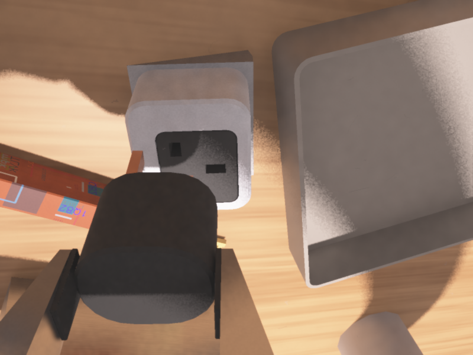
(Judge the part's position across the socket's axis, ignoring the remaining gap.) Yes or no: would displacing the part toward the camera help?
No
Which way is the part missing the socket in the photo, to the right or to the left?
It's missing it to the left.
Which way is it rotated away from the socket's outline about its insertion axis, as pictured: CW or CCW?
CW
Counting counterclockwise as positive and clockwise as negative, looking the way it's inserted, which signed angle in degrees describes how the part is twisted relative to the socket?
-2°
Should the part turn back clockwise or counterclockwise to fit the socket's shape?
counterclockwise
